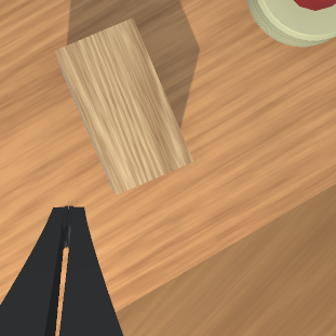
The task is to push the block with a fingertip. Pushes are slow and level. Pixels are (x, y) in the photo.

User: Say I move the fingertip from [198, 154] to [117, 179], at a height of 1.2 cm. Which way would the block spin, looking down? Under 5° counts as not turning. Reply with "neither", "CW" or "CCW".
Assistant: CW
